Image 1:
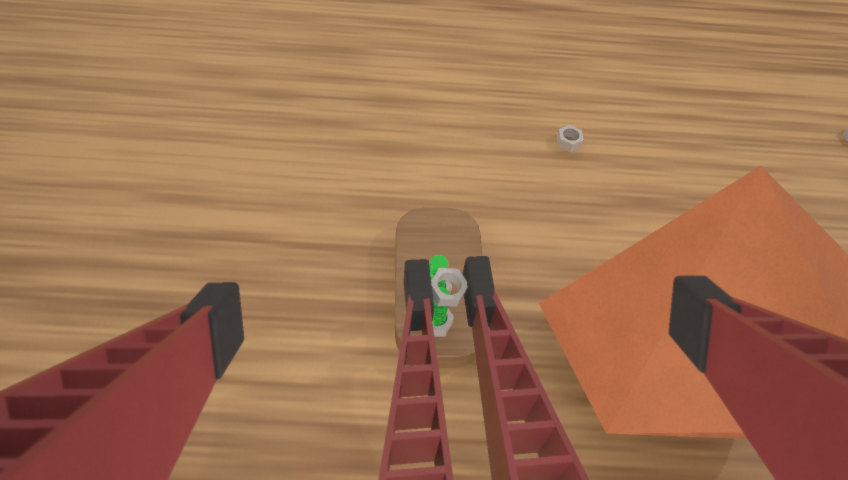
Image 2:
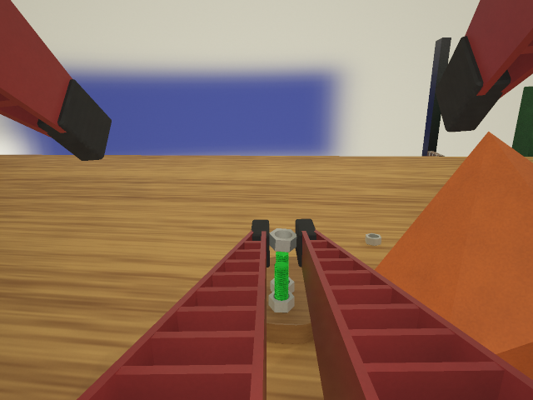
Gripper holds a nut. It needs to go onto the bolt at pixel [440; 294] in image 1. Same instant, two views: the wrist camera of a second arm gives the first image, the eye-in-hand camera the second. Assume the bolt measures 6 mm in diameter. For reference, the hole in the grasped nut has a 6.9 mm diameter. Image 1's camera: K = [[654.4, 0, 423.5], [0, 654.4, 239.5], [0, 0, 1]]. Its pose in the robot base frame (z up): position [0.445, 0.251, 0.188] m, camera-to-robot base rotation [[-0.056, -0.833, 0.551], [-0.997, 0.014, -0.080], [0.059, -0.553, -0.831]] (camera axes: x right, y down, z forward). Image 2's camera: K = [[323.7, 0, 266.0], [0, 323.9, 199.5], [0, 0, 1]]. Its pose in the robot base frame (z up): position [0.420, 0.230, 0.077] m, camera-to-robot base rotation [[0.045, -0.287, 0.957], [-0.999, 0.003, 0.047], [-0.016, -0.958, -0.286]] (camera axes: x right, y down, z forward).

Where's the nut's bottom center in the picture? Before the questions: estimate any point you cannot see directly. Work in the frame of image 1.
[446, 291]
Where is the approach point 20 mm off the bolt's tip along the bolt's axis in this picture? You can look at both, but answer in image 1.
[446, 260]
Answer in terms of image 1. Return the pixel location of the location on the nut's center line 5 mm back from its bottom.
[449, 283]
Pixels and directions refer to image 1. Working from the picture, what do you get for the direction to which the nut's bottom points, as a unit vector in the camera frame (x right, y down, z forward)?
[-0.14, 0.47, 0.87]
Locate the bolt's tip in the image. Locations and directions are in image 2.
[281, 264]
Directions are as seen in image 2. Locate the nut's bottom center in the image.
[282, 245]
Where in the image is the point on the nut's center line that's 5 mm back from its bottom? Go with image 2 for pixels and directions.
[283, 234]
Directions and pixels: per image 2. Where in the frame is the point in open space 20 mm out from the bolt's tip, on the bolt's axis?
[281, 219]
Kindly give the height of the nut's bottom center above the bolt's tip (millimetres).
11
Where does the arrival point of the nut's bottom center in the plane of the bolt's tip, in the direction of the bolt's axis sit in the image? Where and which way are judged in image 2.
[282, 270]
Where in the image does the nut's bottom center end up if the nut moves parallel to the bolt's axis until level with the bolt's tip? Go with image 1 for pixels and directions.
[443, 308]
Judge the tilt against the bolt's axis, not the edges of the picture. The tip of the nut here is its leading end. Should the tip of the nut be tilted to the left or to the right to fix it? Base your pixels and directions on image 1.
The tip should be tilted to the right.
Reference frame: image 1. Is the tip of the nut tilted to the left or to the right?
The tip is tilted to the left.
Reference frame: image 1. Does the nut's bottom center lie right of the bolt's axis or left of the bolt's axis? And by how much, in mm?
2 mm right
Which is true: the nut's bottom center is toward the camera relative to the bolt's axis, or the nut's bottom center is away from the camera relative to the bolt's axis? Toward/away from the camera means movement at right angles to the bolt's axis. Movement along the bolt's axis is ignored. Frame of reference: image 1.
Toward
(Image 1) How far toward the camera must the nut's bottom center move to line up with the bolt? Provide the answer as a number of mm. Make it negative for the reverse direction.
-5
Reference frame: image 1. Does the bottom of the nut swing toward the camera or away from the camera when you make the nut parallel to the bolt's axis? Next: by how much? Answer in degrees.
4° toward
